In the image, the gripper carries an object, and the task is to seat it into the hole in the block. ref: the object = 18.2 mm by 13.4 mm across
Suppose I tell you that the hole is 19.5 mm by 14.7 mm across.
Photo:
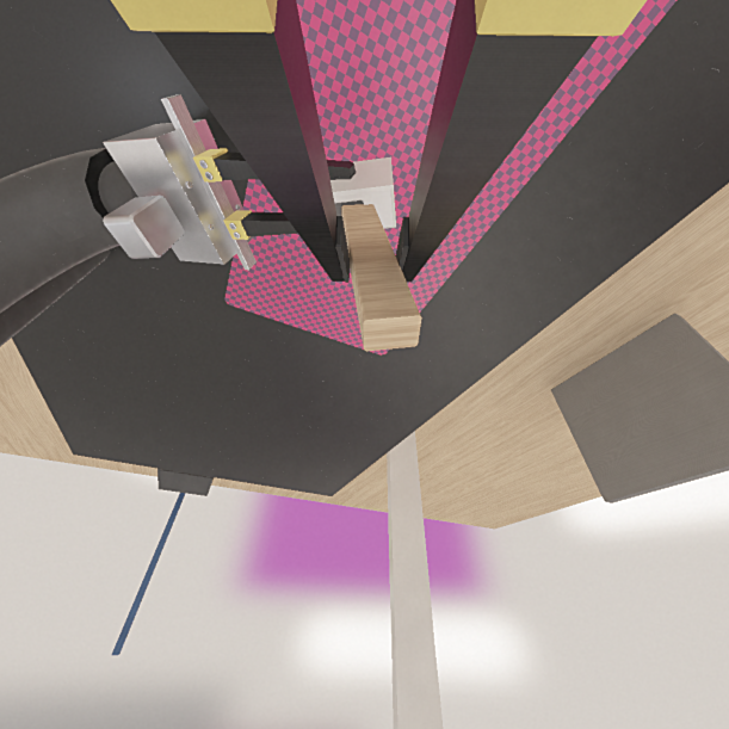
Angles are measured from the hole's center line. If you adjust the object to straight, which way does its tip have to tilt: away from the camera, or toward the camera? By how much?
Toward the camera, 5 degrees
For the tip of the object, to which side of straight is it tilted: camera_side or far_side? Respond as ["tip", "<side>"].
["tip", "far_side"]
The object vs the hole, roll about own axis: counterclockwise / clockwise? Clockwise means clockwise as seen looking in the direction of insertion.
clockwise
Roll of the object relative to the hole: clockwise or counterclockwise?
clockwise
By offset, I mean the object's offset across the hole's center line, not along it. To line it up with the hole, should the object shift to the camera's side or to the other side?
the other side
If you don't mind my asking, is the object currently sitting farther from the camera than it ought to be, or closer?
closer
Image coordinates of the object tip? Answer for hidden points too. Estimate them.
(358, 216)
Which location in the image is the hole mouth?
(349, 213)
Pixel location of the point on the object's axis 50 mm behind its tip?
(370, 259)
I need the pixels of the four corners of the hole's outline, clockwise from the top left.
(332, 204), (363, 200), (366, 222), (337, 226)
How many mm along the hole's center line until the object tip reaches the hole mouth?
23.9 mm
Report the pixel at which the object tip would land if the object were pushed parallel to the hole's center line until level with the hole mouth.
(360, 199)
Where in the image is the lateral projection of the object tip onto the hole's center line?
(346, 231)
